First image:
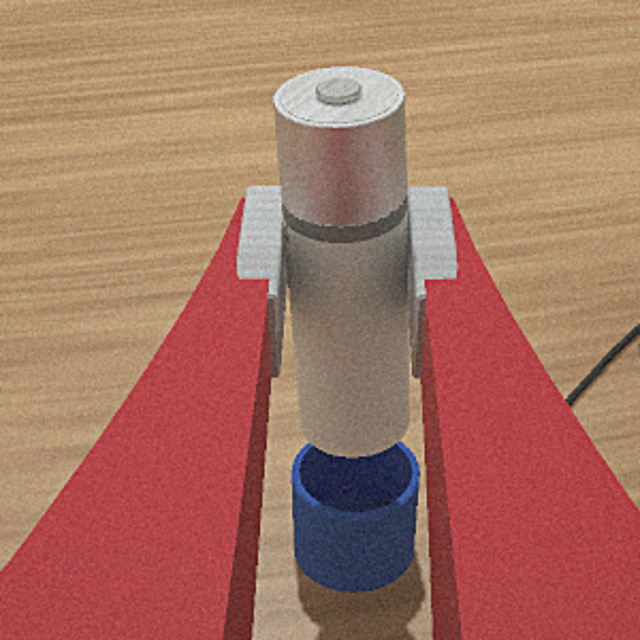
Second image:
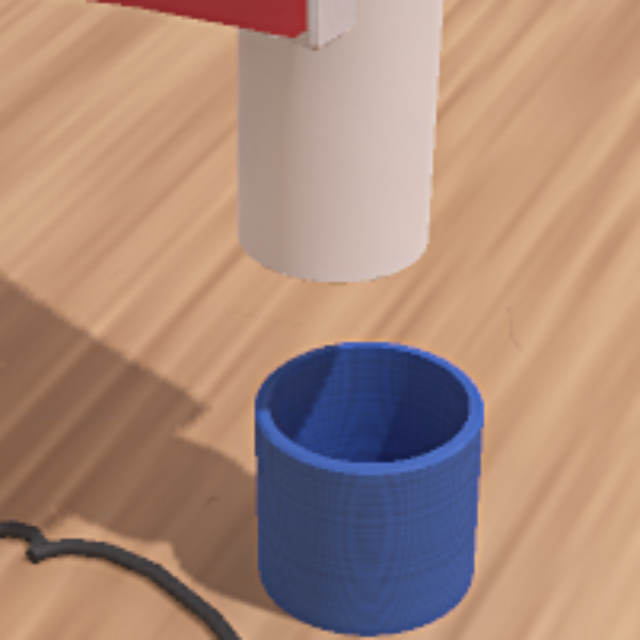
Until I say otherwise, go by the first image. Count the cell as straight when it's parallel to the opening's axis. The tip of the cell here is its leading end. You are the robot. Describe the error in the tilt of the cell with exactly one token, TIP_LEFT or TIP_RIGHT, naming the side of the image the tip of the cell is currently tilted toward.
TIP_RIGHT
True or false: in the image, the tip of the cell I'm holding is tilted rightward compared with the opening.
True
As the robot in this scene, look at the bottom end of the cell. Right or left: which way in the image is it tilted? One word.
right
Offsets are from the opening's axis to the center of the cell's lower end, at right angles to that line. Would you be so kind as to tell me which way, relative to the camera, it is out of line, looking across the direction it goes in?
Toward the camera
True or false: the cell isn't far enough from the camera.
True
